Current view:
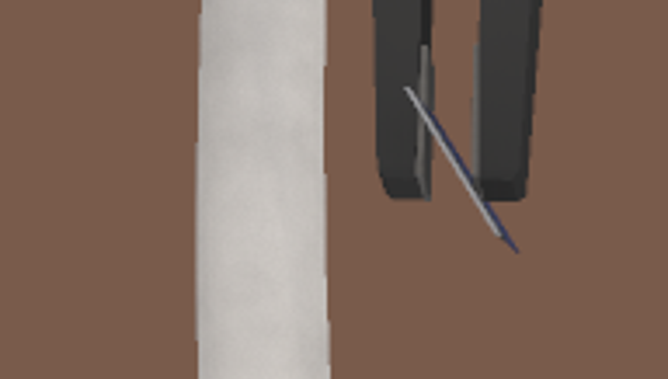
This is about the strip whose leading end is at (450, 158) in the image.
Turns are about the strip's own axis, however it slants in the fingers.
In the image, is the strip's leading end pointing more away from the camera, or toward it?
toward

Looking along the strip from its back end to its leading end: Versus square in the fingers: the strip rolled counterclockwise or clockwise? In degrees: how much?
28° clockwise

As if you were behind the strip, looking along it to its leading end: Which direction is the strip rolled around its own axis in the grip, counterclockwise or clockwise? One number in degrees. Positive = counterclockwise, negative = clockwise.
-28

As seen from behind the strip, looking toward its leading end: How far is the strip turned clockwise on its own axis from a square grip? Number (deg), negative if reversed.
+28
